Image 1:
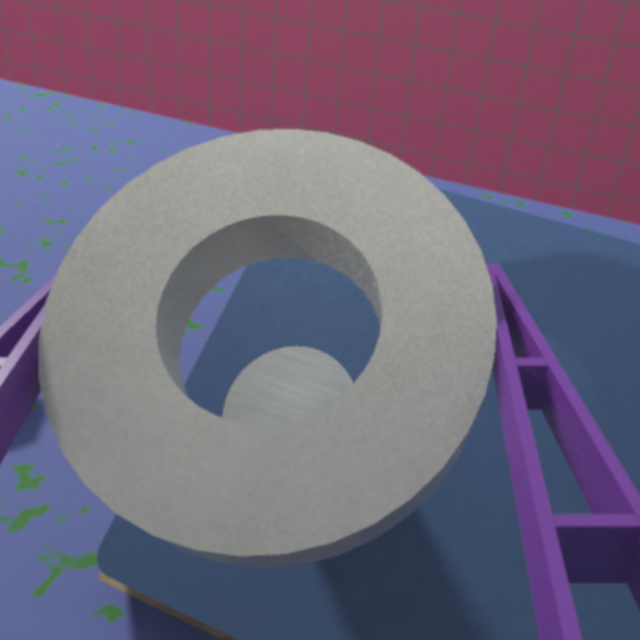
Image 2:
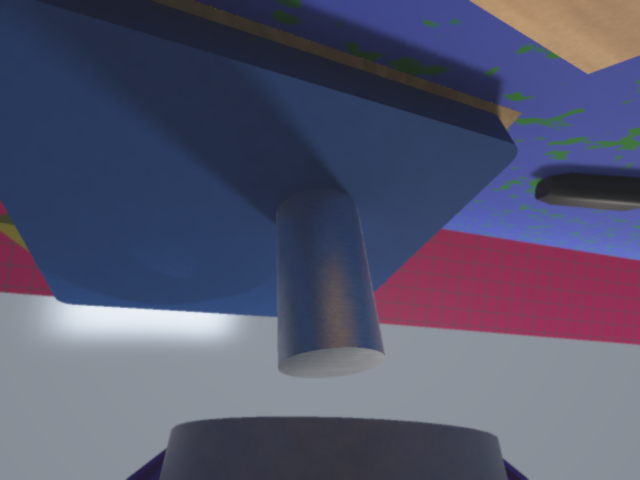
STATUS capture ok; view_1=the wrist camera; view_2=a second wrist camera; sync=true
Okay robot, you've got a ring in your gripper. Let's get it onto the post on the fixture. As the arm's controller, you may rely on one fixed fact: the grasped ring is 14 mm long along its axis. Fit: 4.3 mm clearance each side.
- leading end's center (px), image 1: (281, 347)
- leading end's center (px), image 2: (332, 438)
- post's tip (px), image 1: (289, 411)
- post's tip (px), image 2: (331, 364)
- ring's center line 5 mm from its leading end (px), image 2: (331, 466)
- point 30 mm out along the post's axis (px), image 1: (240, 349)
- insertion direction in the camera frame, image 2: [-0.08, -0.82, 0.56]
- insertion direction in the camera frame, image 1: [0.11, 0.48, 0.87]

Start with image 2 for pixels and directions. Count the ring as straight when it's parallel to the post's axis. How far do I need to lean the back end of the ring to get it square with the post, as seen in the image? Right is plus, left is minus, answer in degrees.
6°

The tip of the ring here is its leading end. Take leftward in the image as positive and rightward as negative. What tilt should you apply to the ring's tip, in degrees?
6°
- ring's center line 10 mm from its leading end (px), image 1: (273, 323)
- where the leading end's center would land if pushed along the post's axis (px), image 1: (299, 374)

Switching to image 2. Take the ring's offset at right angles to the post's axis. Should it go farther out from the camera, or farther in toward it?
Farther in toward the camera, 6.4 mm.

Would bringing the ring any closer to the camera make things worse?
No
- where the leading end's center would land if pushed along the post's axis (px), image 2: (326, 372)
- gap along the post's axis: 13.3 mm

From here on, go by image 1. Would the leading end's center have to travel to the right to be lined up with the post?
no
